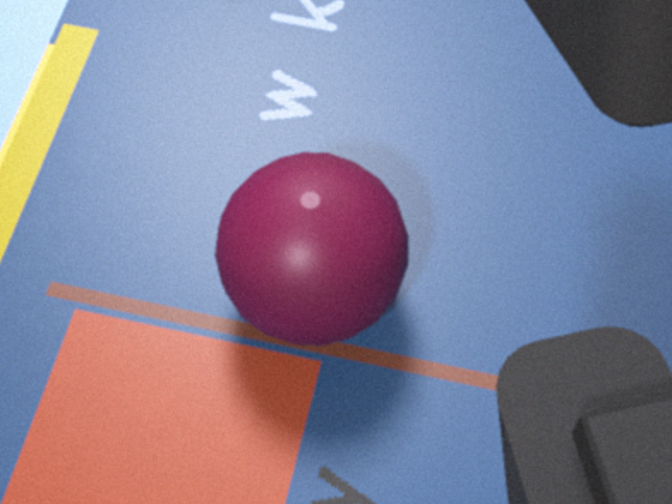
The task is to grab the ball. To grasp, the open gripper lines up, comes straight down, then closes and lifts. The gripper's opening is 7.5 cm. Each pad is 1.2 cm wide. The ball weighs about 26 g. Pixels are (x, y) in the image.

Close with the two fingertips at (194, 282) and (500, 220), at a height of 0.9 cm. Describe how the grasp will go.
It's held firmly, and lifts cleanly.
